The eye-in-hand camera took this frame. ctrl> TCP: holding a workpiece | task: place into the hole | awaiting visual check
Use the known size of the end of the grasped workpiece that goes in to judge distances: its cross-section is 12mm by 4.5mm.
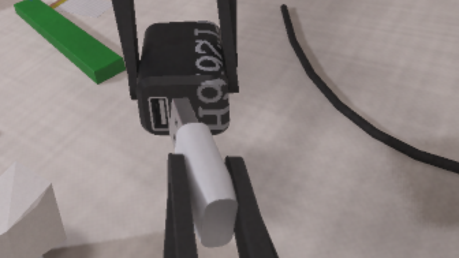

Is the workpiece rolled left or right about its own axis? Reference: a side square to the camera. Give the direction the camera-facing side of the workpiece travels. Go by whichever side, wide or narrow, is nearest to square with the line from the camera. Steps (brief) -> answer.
Across its tip, its midline runs from [170, 115] to [186, 114]
Square to the camera, that would run from [170, 118] to [186, 112]
So it's rolled about 20° right
So: right

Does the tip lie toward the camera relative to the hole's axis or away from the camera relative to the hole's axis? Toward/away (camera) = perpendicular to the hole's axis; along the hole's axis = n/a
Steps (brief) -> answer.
Tip at [178, 115], hole at [159, 113]
Gap along the axis ≈ 14.8 mm
Pushed straight in, it lands at [179, 81]
Its miss has a component of 33.9 px toward the camera
Scale that way ≈ 2.58 px/mm
Offset = 33.9 / 2.58 = 13.1 mm
So: toward

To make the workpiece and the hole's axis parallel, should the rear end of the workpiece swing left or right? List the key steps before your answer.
Tip at [178, 115]
30 mm back along its center line: [213, 209]
If it were straight, that would be at [176, 211]
The difference has a component of 37.9 px right
At about 4.77 px/mm, that's 37.9 / 4.77 = 7.9 mm
Its rear end leans asin(7.9 / 30) = 15° that way, so its tip points left
So: left

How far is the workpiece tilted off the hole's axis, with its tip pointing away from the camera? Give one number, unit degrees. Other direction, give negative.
1

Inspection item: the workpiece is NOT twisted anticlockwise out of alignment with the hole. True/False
True

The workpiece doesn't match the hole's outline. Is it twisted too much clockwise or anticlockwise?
clockwise

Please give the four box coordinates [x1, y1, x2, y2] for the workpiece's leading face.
[168, 96, 188, 132]

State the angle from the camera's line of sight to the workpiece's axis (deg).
43 degrees
